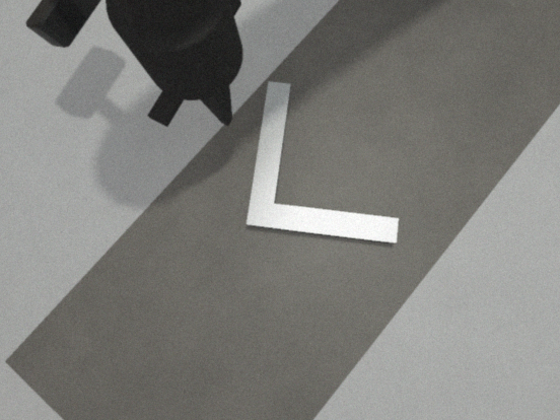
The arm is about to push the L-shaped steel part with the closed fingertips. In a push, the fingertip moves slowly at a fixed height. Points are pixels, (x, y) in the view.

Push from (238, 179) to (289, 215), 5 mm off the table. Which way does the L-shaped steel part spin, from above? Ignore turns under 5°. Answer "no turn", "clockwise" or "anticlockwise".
anticlockwise
